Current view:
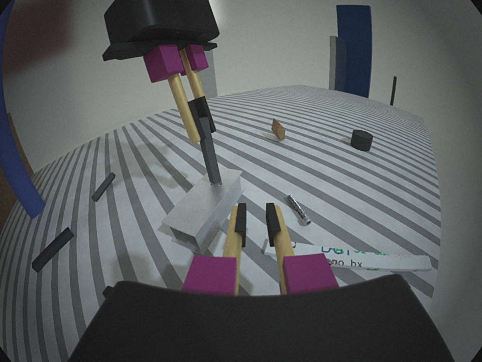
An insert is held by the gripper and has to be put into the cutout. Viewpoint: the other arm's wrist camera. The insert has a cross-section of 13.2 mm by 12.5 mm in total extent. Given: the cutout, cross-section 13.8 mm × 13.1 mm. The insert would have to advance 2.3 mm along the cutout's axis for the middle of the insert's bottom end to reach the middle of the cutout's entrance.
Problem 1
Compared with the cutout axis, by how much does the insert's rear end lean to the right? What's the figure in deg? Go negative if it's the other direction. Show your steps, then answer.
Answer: Bottom at (216, 180)
50 mm back along its center line: (206, 137)
If it were straight, that would be at (208, 137)
The difference has a component of 2.5 px to the left
At about 1.05 px/mm, that's 2.5 / 1.05 = 2.4 mm
Its rear end leans asin(2.4 / 50) = 3° that way, so its bottom points to the right
Answer: -3
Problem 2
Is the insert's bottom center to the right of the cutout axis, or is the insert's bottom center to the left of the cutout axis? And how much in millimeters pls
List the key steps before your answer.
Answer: Bottom at (216, 180), cutout at (216, 183)
Gap along the axis ≈ 2.3 mm
Pushed straight in, it lands at (216, 182)
Its miss has a component of 0.1 px to the left
Scale that way ≈ 0.92 px/mm
Offset = 0.1 / 0.92 = 0.1 mm
Answer: 0.1 mm left
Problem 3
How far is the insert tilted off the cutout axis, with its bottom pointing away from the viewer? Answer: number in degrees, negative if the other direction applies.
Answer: -2
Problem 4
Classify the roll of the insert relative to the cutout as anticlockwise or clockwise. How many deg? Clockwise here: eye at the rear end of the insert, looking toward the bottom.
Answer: Unclear from this view: somewhere between 8 deg clockwise and 25 deg anticlockwise. I'd look again from closer, or from another side.
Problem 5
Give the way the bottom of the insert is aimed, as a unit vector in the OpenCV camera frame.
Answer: [0.12, 0.82, 0.56]
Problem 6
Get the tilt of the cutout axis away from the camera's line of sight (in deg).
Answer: 55
